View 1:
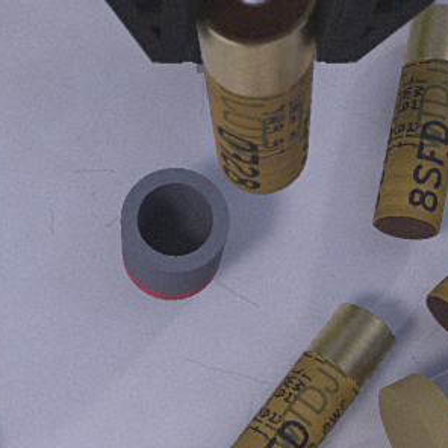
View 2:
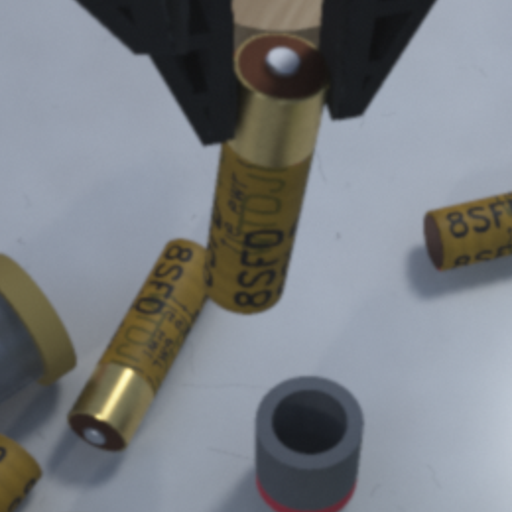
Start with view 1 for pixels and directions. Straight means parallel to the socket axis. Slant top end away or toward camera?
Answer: away
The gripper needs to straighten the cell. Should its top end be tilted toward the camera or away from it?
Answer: away
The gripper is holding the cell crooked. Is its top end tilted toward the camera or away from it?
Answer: toward
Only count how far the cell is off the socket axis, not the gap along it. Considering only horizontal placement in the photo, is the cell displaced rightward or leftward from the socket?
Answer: It's displaced rightward.
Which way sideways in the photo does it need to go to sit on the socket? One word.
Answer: left
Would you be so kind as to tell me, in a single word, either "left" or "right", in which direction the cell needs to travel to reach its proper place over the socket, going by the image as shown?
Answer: left
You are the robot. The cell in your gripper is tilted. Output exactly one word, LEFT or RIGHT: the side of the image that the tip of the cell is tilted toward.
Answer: RIGHT
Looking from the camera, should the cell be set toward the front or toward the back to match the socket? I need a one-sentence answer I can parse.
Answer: It should be set toward the back.
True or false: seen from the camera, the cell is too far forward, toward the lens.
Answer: True
